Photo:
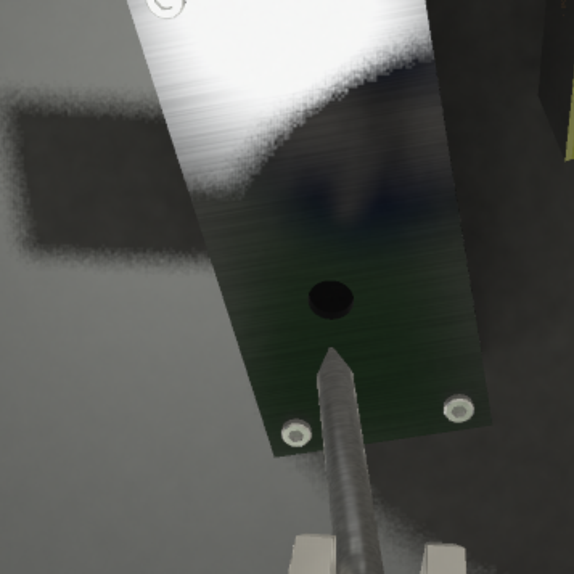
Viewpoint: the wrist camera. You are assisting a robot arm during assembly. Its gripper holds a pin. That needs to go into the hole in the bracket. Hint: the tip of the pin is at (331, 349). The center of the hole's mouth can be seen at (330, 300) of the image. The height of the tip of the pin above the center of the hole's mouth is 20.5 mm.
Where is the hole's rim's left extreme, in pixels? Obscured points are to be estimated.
(307, 298)
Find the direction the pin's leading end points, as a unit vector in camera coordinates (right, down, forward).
[-0.14, -0.48, 0.86]
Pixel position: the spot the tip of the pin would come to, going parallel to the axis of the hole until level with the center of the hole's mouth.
(337, 279)
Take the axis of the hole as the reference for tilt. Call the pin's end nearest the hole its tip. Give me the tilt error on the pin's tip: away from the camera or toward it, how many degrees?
Away from the camera, 3°
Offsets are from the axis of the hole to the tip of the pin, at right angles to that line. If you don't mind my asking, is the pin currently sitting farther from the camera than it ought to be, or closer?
closer
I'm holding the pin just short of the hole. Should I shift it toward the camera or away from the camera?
I should shift it away from the camera.
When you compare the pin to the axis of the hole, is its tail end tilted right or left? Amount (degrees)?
6° right
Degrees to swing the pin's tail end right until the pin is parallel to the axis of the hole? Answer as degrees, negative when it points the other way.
-6
